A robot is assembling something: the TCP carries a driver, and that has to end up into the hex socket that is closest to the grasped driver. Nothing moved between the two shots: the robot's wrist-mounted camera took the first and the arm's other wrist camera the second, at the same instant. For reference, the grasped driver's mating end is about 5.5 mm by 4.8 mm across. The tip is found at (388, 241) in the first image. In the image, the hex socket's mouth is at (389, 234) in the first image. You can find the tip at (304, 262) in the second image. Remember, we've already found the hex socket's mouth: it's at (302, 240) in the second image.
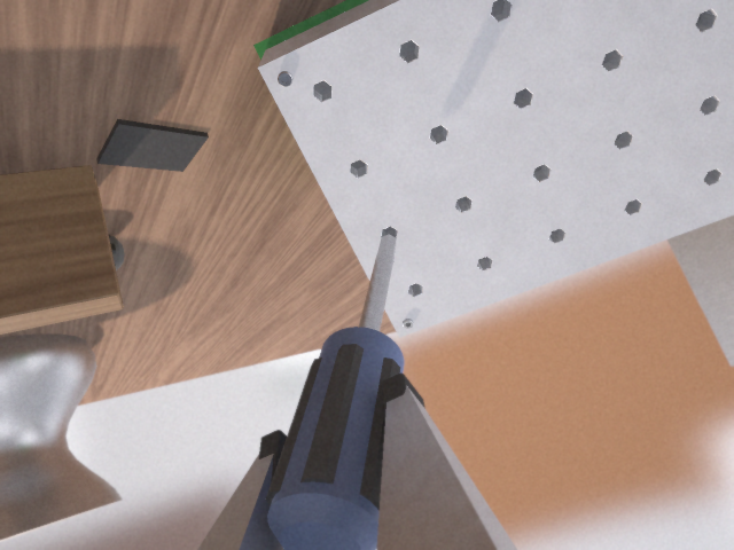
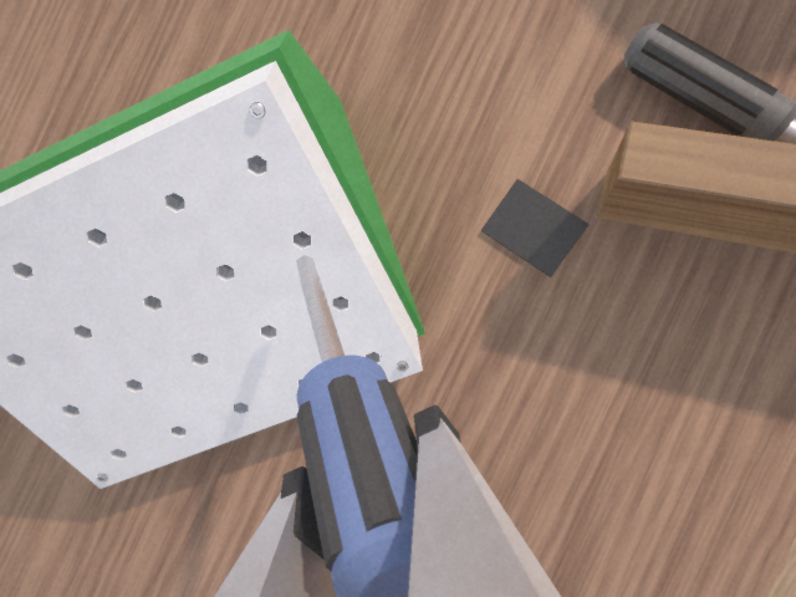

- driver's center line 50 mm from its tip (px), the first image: (365, 344)
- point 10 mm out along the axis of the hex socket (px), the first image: (392, 249)
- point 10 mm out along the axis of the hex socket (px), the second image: (299, 257)
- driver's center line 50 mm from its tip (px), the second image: (338, 375)
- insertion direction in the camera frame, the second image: [-0.08, -0.56, 0.82]
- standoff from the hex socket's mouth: 8.8 mm
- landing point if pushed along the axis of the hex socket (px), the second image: (306, 247)
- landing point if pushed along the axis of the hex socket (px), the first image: (386, 227)
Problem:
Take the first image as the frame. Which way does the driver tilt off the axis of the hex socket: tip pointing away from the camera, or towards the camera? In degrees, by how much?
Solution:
away, 3°
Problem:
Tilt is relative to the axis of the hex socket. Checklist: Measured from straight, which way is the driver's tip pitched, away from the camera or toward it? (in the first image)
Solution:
The tip is pitched 3° away from the camera.
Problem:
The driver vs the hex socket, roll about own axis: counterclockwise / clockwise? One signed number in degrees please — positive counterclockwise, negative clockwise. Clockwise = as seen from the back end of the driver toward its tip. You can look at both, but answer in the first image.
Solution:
7
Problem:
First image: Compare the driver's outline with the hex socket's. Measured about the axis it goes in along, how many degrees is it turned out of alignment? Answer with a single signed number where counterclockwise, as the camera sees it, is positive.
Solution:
+7 degrees
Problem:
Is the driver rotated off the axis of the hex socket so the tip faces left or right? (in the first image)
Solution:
right
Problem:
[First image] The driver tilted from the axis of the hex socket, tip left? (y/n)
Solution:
no
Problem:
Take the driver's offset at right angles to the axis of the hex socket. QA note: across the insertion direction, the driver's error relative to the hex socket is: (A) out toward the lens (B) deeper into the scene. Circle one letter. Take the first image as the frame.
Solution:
A
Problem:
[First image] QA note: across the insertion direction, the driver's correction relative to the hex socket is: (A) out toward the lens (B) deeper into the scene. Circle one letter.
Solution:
B
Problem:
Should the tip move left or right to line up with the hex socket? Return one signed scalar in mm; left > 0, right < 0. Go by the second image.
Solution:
1.6
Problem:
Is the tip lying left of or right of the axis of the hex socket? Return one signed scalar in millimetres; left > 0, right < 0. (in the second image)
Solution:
-1.6
